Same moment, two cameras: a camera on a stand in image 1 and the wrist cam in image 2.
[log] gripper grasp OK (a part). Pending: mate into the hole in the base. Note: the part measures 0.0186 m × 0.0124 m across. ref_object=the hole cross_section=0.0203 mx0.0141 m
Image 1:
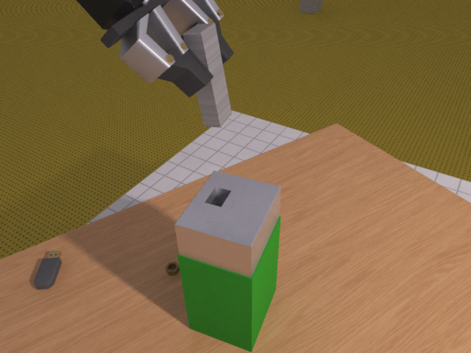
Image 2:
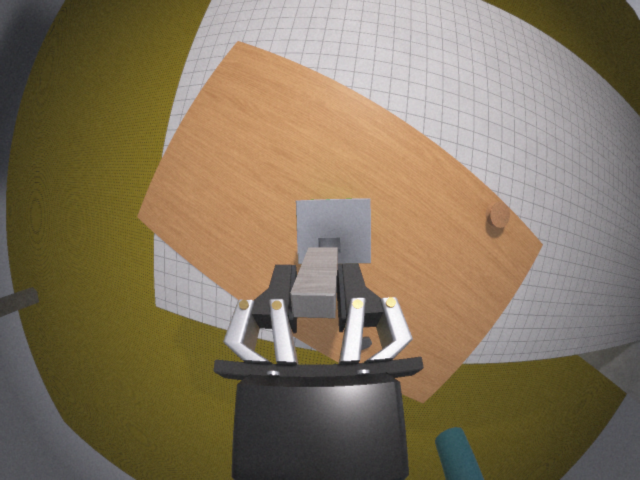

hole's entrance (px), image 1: (218,196)
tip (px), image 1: (218,120)
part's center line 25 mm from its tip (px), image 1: (211,86)
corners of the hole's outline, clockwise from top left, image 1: (215,186), (231,190), (221,207), (204,202)
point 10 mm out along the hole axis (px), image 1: (217,186)
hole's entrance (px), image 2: (329,245)
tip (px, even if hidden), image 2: (323,256)
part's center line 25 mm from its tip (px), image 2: (320,271)
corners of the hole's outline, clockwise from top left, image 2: (318,238), (340,237), (340,252), (318,253)
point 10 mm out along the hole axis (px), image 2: (328,247)
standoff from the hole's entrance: 69.8 mm
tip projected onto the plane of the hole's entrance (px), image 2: (329,241)
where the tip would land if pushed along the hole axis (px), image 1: (222,197)

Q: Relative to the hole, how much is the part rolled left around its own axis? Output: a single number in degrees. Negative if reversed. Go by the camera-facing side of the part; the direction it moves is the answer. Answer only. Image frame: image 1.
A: 1

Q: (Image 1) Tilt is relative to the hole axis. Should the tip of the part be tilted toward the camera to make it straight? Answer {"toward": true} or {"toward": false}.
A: {"toward": false}

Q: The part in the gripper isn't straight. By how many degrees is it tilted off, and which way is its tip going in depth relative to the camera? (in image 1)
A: 3°, tip toward the camera

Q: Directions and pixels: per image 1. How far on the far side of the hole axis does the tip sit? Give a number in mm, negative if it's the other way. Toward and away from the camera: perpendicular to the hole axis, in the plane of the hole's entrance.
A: -1.5

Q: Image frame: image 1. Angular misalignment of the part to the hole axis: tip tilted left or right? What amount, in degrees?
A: 8° right

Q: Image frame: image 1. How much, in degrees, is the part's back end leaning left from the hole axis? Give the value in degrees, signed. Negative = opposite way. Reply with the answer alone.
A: 8

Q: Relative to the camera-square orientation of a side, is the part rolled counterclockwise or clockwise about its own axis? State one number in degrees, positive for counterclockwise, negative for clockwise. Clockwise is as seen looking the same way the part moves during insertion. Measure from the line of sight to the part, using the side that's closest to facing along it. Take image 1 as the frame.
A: -31

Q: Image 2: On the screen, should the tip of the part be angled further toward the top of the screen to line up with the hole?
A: No

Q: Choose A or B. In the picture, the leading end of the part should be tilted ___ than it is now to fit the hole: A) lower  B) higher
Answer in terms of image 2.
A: A
